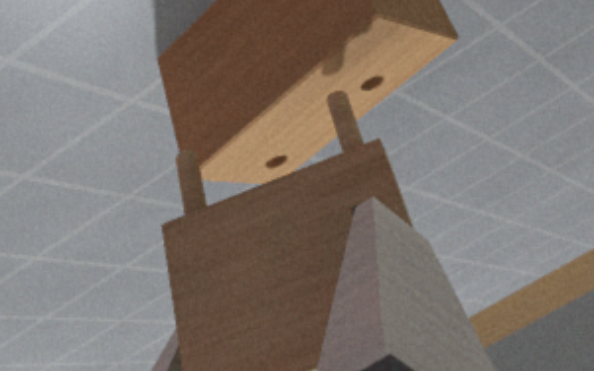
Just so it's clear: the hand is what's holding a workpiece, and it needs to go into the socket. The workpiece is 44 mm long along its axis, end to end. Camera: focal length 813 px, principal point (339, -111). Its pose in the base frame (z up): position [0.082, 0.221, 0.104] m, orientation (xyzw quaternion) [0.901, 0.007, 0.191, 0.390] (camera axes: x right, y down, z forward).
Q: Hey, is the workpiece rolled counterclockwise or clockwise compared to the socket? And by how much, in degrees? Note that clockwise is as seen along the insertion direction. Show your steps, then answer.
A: Across its leading end, its midline runs from (175, 157) to (345, 90)
Matched to the socket, that would run from (205, 170) to (320, 73)
So it's rolled about 33° clockwise
=> 33° clockwise
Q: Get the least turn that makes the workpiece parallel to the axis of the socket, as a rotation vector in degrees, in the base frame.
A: [2, 3, 0]
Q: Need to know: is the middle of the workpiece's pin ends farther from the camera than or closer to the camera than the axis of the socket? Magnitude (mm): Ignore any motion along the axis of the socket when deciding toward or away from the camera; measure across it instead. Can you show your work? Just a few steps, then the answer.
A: Leading end at (260, 124), socket at (323, 123)
Gap along the axis ≈ 2.8 mm
Pushed straight in, it lands at (256, 111)
Its miss has a component of 35.3 px closer to the camera
Scale that way ≈ 2.17 px/mm
Offset = 35.3 / 2.17 = 16.3 mm
=> 16.3 mm closer
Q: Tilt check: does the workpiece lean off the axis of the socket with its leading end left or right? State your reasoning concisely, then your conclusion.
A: Leading end at (260, 124)
30 mm back along its center line: (301, 281)
If it were straight, that would be at (310, 281)
The difference has a component of 8.8 px left
At about 6.06 px/mm, that's 8.8 / 6.06 = 1.5 mm
Its tail end leans asin(1.5 / 30) = 3° that way, so its leading end points right
=> right
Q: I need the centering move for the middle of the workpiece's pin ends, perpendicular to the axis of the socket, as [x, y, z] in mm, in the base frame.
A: [15.8, -12.5, 0.0]
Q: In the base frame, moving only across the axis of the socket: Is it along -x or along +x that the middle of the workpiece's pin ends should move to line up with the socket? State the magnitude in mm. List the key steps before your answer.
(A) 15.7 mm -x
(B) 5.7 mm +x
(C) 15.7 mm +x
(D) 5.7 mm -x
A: Move right ≈ 11.8 mm, along [0.96, 0.27, 0.00]
Move farther from the camera ≈ 16.3 mm, along [0.27, -0.96, 0.00]
x: 11.8 × 0.96 + 16.3 × 0.27 = 15.7 mm
=> C
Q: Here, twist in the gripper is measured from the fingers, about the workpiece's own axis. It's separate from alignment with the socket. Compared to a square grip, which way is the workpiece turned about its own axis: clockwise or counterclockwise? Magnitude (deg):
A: 27° clockwise
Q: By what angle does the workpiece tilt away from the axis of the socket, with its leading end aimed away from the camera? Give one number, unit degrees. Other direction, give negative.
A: +3
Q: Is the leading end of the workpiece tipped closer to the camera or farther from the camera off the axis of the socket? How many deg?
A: 3° farther
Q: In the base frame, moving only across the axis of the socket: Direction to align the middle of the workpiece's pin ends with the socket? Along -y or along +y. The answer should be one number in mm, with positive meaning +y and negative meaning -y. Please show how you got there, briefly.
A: Move right ≈ 11.8 mm, along [0.96, 0.27, 0.00]
Move farther from the camera ≈ 16.3 mm, along [0.27, -0.96, 0.00]
y: 11.8 × 0.27 + 16.3 × -0.96 = -12.5 mm
=> -12.5
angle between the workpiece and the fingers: 25°
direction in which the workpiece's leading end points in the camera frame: [-0.29, -0.69, 0.67]
